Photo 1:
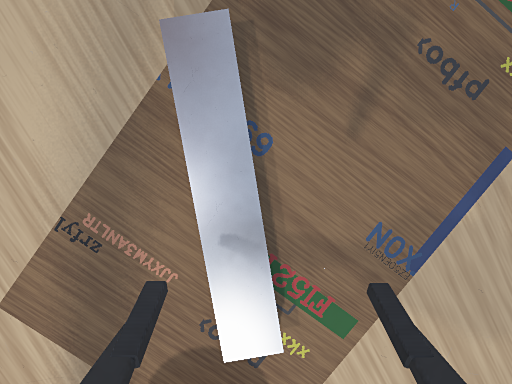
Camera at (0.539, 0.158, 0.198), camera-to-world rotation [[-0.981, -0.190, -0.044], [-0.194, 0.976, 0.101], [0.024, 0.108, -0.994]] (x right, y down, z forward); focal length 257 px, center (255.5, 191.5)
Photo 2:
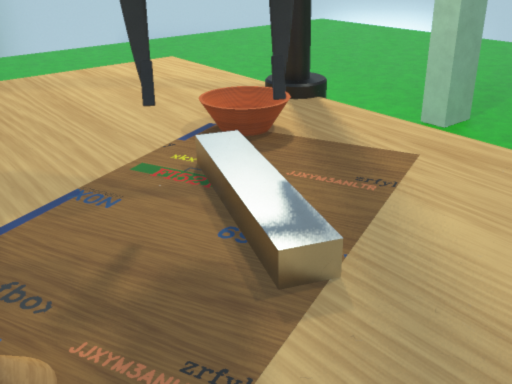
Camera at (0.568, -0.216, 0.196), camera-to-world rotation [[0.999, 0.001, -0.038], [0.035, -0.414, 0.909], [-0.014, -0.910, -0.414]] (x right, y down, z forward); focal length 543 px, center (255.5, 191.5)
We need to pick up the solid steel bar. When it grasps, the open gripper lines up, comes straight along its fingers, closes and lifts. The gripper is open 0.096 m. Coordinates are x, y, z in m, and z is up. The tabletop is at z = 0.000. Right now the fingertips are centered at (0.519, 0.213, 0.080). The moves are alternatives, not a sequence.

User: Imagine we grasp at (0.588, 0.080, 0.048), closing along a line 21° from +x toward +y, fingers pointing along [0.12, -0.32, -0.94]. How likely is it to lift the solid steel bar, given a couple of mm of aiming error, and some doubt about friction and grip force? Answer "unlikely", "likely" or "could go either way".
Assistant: unlikely

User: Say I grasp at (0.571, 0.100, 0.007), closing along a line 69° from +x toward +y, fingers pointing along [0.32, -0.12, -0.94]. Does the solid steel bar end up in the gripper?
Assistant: No
